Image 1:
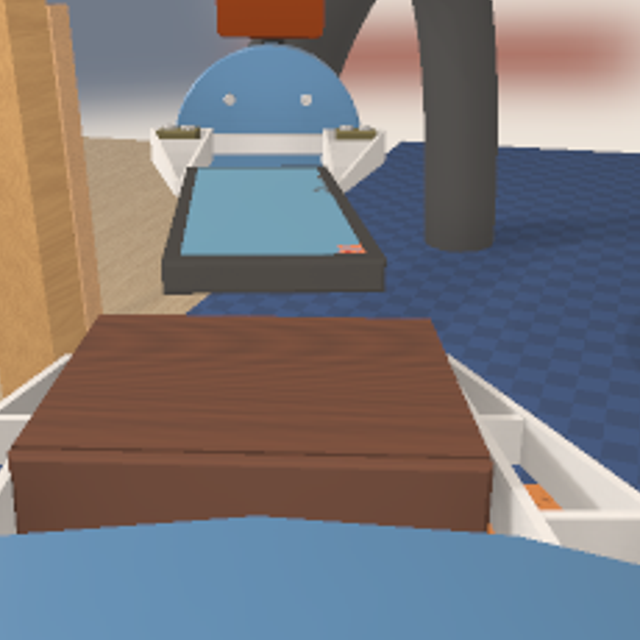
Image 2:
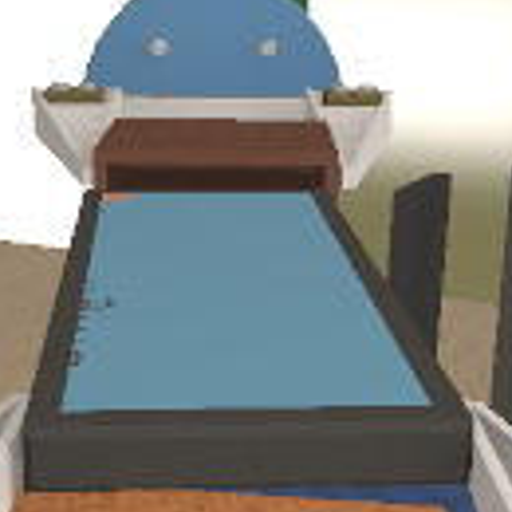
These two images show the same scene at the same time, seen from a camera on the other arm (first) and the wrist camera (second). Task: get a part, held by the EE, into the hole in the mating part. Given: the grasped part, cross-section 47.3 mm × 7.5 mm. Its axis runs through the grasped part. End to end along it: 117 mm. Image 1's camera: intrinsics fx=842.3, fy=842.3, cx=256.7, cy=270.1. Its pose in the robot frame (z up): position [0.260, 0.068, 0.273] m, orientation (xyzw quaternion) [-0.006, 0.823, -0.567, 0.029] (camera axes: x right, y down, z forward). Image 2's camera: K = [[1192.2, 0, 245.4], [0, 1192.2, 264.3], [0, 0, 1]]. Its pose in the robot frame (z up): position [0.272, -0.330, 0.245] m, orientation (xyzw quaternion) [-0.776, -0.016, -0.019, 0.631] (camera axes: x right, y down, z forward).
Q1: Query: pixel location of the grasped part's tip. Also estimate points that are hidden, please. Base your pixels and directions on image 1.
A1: (274, 278)
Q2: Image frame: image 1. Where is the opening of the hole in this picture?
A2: (263, 360)
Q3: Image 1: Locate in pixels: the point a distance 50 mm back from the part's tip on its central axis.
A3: (264, 222)
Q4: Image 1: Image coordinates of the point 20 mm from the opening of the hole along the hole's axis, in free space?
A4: (267, 320)
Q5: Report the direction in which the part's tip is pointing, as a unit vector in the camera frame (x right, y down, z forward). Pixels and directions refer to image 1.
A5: [0.03, 0.29, -0.96]
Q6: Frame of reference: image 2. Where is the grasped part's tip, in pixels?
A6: (205, 205)
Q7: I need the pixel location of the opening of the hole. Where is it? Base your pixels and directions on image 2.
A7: (215, 186)
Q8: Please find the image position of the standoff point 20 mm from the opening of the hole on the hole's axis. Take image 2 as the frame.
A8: (212, 207)
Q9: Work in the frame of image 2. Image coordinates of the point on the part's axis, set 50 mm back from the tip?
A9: (218, 277)
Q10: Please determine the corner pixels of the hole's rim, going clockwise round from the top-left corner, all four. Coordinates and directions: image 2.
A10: (105, 163), (326, 166), (324, 210), (106, 207)
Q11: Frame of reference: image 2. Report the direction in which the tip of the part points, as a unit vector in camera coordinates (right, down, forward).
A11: [-0.07, -0.27, 0.96]
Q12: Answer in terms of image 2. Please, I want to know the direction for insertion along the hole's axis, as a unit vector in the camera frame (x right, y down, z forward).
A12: [0.01, -0.28, 0.96]
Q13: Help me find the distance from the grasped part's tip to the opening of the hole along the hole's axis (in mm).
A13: 35.4 mm
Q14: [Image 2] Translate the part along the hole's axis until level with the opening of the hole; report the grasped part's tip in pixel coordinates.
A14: (211, 170)
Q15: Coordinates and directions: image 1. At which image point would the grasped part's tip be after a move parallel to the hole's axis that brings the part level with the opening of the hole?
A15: (269, 339)
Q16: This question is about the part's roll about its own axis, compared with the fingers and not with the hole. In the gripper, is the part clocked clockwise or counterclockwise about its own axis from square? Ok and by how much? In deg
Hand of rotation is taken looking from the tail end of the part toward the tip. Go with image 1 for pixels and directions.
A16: 0°
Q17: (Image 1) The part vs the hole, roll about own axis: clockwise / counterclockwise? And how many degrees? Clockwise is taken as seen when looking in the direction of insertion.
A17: 0°
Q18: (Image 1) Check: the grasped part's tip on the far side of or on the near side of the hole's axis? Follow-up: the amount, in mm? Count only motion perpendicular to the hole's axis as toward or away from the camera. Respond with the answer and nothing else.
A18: Near side, 3.9 mm
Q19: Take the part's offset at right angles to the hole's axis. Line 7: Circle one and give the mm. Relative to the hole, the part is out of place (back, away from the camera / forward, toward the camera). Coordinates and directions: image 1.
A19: Forward, toward the camera, 3.9 mm
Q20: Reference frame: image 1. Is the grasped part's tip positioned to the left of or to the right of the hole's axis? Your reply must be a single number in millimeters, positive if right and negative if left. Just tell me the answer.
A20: 0.6
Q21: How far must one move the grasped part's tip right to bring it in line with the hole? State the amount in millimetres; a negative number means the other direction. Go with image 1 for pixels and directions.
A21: -0.6
